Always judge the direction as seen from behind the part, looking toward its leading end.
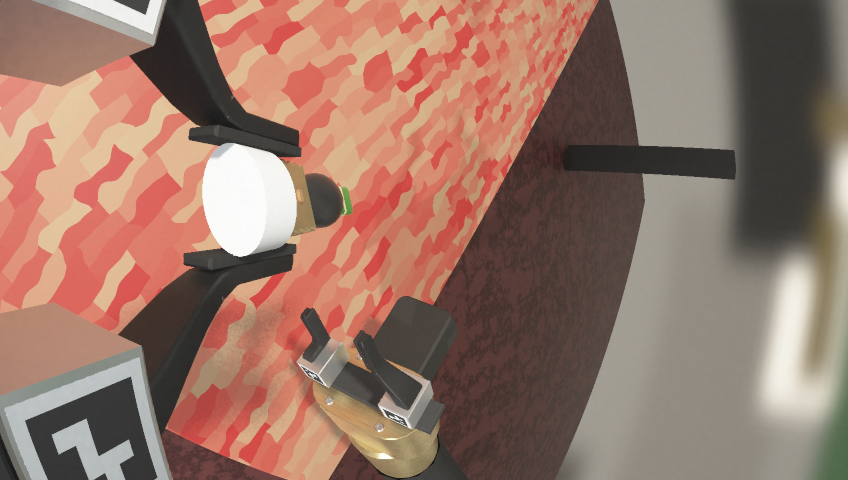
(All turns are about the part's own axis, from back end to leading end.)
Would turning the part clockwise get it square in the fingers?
Yes
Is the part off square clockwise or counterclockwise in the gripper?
Counterclockwise
